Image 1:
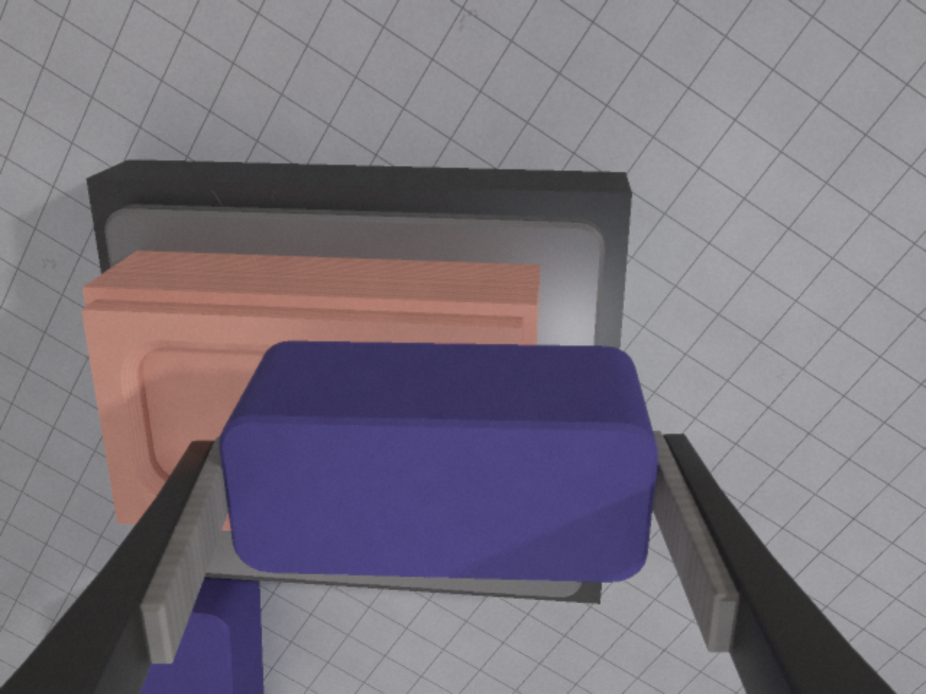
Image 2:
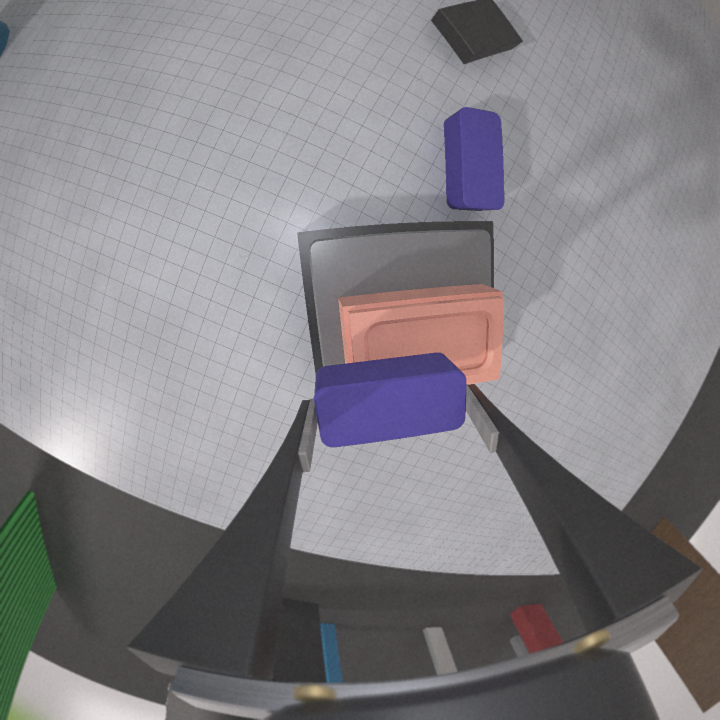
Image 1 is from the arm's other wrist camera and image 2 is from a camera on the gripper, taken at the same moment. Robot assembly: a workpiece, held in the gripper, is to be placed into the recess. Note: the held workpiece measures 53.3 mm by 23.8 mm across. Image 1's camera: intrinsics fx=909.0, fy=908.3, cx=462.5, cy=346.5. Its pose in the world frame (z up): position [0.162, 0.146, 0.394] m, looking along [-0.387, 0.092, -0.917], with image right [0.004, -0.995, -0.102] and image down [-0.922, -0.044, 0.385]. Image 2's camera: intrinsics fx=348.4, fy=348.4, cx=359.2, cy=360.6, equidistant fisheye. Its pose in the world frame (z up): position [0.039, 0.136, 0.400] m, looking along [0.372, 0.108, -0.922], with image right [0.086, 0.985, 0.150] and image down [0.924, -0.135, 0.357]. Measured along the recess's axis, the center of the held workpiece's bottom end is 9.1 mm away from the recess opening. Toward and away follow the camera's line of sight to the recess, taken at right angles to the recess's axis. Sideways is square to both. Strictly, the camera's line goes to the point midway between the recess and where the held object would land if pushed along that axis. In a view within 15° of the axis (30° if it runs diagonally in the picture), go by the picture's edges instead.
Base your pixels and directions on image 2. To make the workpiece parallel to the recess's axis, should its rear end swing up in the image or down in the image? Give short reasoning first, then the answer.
Leading end at (384, 386)
20 mm back along its center line: (393, 408)
If it were straight, that would be at (396, 410)
The difference has a component of 2.2 px up in the image
At about 2.48 px/mm, that's 2.2 / 2.48 = 0.9 mm
Its rear end leans asin(0.9 / 20) = 3° that way, so its leading end points down in the image
Answer: Down
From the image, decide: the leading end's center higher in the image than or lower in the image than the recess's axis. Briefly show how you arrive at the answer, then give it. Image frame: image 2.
Leading end at (384, 386), recess at (433, 349)
Gap along the axis ≈ 9.1 mm
Pushed straight in, it lands at (379, 377)
Its miss has a component of 24.8 px down in the image
Scale that way ≈ 2.18 px/mm
Offset = 24.8 / 2.18 = 11.4 mm
Answer: Lower
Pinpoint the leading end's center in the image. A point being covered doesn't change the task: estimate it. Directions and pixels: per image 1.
(447, 414)
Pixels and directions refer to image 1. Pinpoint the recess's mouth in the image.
(304, 433)
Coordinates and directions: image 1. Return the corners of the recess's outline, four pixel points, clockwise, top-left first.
(127, 350), (477, 366), (475, 512), (149, 492)
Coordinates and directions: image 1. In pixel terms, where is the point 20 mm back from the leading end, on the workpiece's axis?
(438, 493)
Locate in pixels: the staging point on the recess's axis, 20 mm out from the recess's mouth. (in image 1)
(267, 499)
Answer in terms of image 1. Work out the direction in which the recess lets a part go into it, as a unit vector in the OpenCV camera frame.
[0.10, -0.38, 0.92]
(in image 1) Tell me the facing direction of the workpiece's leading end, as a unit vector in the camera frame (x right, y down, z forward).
[0.05, -0.43, 0.90]
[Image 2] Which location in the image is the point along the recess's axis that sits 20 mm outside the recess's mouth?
(451, 366)
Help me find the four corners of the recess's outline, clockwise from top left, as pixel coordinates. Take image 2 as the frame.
(367, 327), (491, 313), (488, 368), (372, 386)
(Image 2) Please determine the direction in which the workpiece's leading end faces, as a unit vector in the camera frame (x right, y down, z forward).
[-0.09, -0.32, 0.94]
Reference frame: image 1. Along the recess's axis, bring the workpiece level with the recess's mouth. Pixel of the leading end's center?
(454, 388)
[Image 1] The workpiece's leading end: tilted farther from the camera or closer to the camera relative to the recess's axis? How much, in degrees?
Closer, 1 deg
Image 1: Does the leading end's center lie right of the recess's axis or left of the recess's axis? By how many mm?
Right, 19.2 mm
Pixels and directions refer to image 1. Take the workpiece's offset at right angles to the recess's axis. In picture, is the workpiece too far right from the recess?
Yes
